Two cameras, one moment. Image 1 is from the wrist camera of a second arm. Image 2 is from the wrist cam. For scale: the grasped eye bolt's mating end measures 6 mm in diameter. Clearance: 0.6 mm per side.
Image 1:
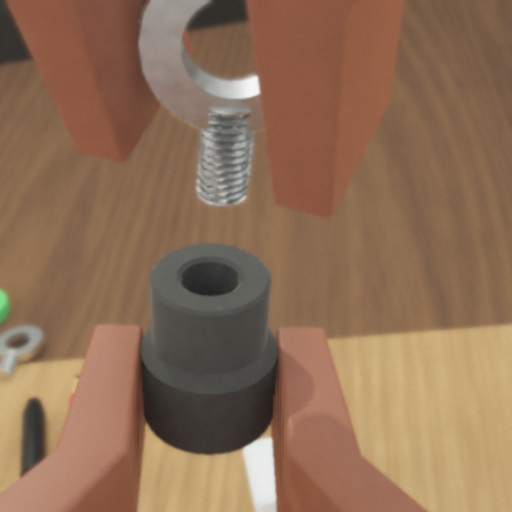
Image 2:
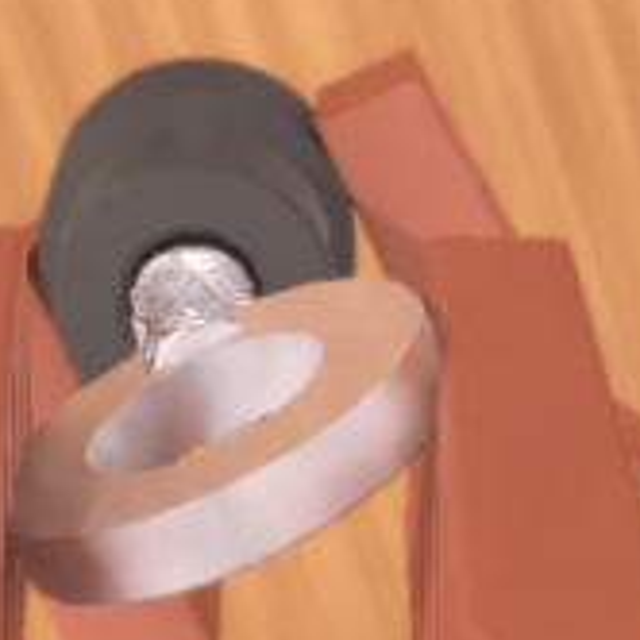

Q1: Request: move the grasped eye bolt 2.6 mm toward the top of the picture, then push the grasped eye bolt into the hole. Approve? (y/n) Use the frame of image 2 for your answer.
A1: No. That move goes the wrong way. Swing the grasped eye bolt's back end 5° to the left and 3° toward the top of the picture, pivoting on its tip. Shift the grasped eye bolt 2.6 mm toward the bottom of the picture. Then slide it straight in.
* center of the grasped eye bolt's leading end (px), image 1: (221, 193)
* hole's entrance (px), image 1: (210, 275)
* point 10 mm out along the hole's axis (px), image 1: (211, 203)
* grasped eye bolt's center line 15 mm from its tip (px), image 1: (232, 73)
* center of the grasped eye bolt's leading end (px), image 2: (192, 303)
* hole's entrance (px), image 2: (194, 302)
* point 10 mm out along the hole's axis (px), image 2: (191, 355)
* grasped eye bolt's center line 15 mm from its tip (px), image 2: (215, 409)
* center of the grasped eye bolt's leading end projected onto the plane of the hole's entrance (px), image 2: (195, 252)
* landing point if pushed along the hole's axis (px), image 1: (220, 264)
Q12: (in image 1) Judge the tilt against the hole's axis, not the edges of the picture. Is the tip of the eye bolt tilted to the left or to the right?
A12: The tip is tilted to the left.
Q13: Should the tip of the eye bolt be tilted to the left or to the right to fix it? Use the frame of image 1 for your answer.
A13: The tip should be tilted to the right.
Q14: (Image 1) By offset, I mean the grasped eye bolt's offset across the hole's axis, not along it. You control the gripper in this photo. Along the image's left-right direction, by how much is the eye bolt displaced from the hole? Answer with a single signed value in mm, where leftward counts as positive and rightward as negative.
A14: -1.2 mm
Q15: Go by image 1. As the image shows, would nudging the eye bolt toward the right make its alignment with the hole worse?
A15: Yes
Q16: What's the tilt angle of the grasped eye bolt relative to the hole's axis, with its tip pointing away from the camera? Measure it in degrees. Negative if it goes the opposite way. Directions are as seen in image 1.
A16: 4
